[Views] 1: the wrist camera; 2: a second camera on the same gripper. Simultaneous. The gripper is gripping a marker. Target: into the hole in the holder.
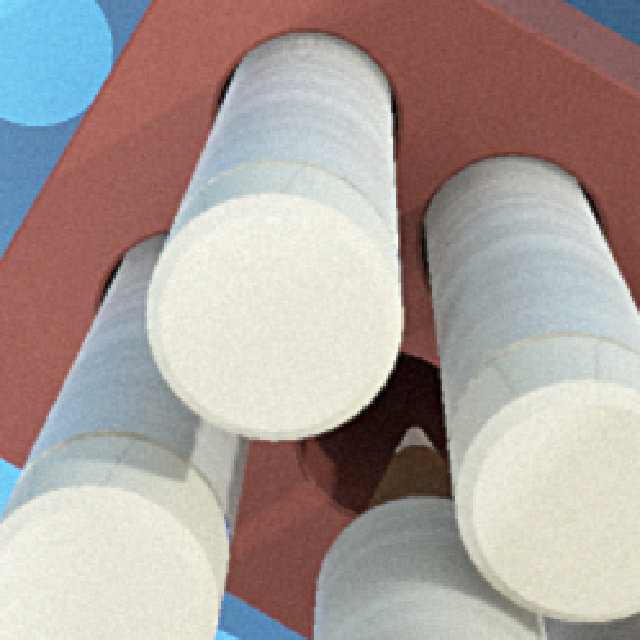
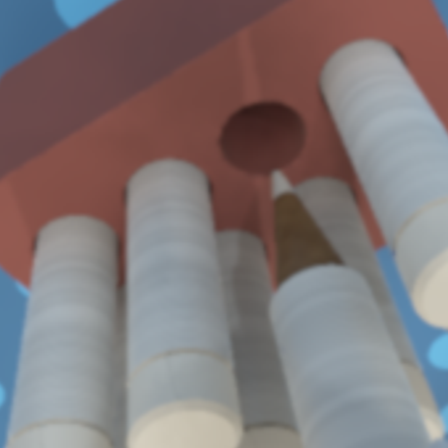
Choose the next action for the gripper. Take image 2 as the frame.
Shift the marker 0.7 mm to the left and 3.8 mm nearer to the camera. Then push it straight in.
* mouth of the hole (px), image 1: (387, 438)
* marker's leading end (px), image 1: (414, 436)
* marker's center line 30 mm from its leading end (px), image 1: (424, 579)
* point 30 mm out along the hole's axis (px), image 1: (391, 589)
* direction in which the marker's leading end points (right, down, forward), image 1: [0.09, -0.12, 0.99]
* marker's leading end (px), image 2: (277, 174)
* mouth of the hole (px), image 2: (264, 140)
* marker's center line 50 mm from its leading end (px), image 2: (348, 389)
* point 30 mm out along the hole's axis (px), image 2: (291, 240)
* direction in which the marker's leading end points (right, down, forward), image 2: [-0.21, -0.55, 0.81]
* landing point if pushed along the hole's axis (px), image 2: (271, 154)
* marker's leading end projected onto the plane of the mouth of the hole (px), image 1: (413, 408)
